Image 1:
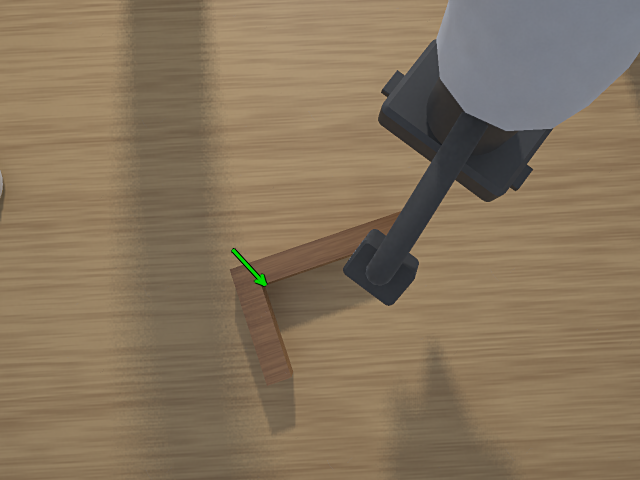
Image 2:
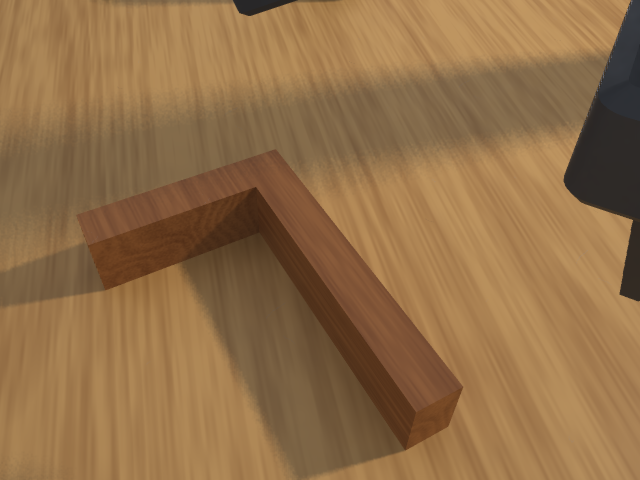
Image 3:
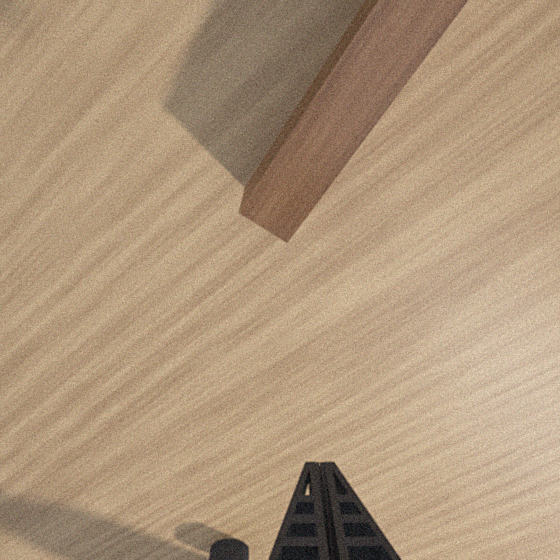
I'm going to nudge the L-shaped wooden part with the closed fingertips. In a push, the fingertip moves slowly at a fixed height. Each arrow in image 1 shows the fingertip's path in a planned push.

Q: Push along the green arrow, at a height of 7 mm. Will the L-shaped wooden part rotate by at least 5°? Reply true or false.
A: true
